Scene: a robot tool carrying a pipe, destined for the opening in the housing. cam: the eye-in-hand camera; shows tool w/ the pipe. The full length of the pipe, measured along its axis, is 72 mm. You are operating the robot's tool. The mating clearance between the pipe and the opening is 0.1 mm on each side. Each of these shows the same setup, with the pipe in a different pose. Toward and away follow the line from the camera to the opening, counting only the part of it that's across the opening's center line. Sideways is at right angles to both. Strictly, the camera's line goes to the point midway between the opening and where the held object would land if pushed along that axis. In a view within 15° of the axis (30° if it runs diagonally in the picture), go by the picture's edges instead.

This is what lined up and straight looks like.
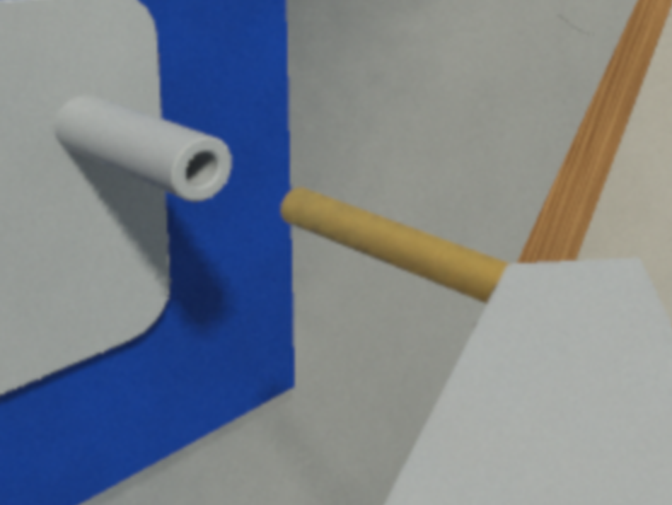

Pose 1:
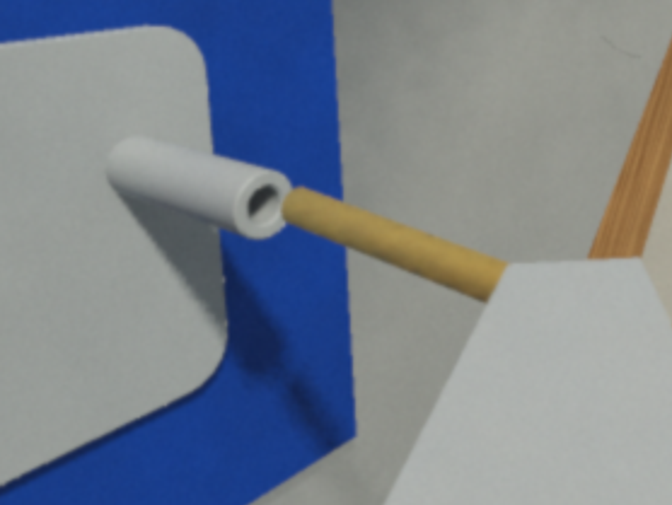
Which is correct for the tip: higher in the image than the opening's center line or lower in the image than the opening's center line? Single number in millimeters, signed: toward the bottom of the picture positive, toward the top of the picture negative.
-1.5

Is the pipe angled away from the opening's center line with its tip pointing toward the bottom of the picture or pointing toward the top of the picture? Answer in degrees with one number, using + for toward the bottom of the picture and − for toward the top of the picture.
-3.0

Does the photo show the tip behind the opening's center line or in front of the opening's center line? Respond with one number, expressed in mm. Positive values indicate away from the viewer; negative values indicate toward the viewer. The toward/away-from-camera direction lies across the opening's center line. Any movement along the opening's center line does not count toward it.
-1.1

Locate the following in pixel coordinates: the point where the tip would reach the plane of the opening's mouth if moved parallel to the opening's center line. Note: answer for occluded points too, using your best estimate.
(264, 195)

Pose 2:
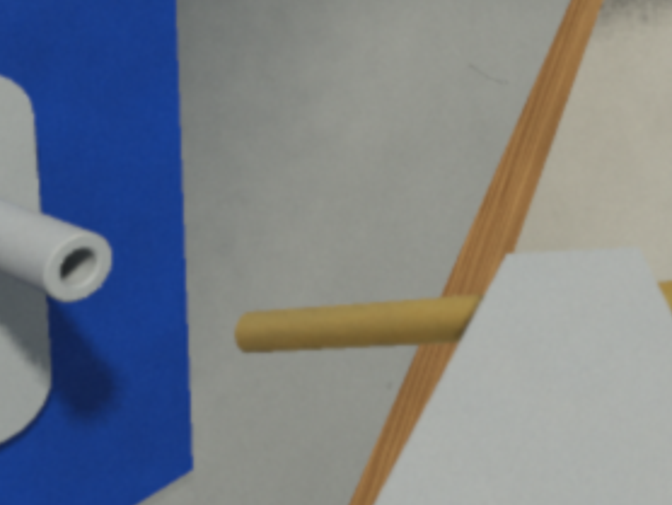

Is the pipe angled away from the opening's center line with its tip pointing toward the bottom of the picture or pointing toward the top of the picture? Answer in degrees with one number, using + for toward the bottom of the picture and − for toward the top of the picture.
17.9

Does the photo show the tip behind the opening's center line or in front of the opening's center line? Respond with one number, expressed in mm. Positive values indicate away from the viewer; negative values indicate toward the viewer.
3.4

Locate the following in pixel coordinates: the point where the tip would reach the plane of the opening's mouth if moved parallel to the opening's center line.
(97, 270)

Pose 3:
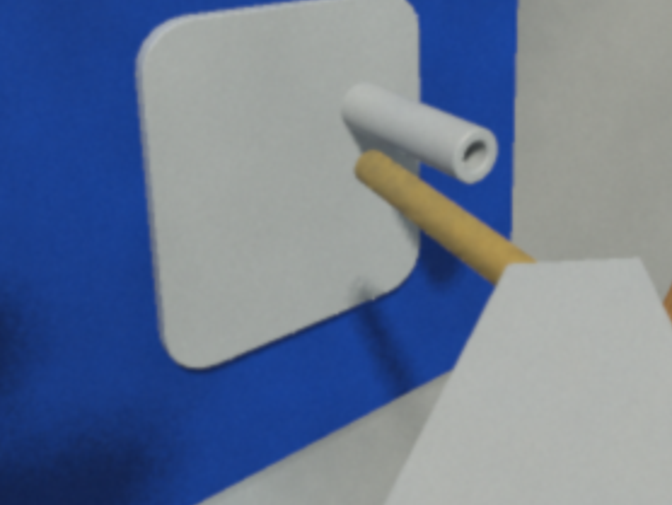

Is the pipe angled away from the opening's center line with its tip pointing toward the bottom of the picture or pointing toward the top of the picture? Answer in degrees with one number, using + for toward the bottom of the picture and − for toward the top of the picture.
-4.9

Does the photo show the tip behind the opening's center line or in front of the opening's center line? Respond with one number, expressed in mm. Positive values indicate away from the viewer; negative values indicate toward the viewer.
-30.6

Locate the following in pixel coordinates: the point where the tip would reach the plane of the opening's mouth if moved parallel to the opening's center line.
(349, 156)
